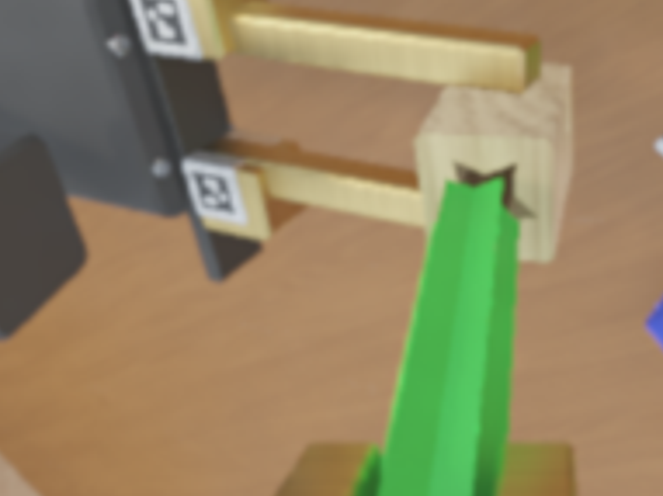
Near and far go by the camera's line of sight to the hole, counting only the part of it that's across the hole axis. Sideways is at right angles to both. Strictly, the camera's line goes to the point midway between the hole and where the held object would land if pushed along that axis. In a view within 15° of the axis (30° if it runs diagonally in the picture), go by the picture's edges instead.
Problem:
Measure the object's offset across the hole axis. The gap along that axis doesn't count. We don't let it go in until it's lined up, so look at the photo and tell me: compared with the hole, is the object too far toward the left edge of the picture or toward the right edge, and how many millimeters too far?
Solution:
Toward the left edge, 1.4 mm
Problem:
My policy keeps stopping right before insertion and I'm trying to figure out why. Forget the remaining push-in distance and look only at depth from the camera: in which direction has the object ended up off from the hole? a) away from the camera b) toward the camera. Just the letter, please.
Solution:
a
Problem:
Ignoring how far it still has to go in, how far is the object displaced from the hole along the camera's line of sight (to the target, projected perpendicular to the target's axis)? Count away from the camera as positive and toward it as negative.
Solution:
+2.6 mm
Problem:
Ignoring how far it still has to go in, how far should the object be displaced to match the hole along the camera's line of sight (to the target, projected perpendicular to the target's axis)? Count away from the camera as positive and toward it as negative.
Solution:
-2.6 mm
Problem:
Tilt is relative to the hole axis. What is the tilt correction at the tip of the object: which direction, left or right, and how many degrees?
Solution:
Right, 7°
